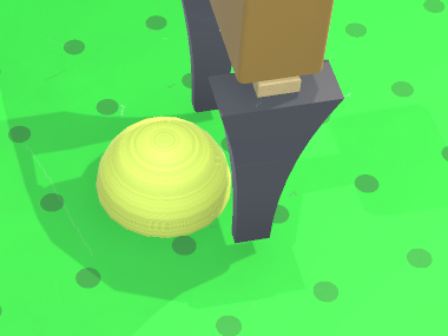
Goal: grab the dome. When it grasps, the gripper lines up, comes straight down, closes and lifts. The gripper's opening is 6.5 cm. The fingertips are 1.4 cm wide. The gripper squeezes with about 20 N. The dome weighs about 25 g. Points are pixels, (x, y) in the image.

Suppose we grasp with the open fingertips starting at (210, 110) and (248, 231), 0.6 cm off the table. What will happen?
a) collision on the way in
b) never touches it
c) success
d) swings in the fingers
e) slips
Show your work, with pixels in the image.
Way in: clear.
The fingers overlap it by 1.3 cm from their tips.
They meet a corner or a slope.
That's too steep for friction to hold.
Answer: e
